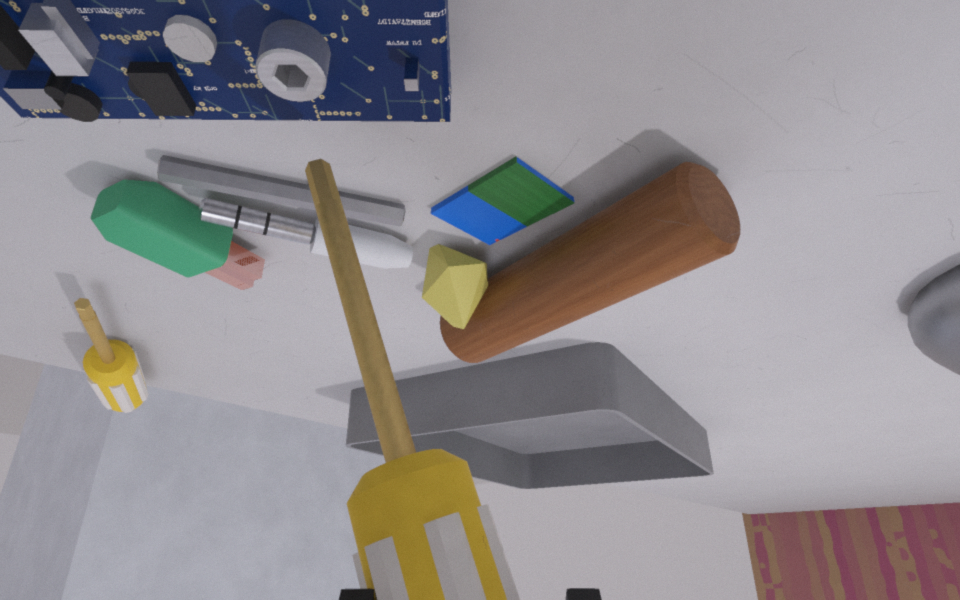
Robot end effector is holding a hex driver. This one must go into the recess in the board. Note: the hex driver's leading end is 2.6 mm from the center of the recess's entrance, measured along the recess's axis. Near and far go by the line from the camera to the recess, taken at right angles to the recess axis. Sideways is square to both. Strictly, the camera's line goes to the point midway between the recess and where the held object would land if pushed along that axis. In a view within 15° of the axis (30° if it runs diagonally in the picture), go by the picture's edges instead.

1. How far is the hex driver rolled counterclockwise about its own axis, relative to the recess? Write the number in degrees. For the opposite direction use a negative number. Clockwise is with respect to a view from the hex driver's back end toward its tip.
0

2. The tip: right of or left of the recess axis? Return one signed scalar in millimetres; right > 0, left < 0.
7

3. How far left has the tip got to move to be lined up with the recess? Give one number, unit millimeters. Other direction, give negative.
7

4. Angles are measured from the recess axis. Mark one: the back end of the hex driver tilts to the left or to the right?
right

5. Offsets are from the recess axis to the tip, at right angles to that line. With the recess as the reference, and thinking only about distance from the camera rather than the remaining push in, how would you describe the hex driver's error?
Further from the camera than the target

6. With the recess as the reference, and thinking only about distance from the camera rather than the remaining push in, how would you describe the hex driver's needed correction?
Closer to the camera

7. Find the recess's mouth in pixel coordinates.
(291, 78)

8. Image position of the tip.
(317, 165)

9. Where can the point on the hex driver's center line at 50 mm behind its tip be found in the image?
(386, 405)

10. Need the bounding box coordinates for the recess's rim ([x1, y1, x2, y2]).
[274, 66, 307, 89]

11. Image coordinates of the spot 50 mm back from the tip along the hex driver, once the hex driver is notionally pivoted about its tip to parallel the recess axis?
(279, 420)

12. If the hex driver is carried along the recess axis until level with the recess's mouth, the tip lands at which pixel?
(318, 155)
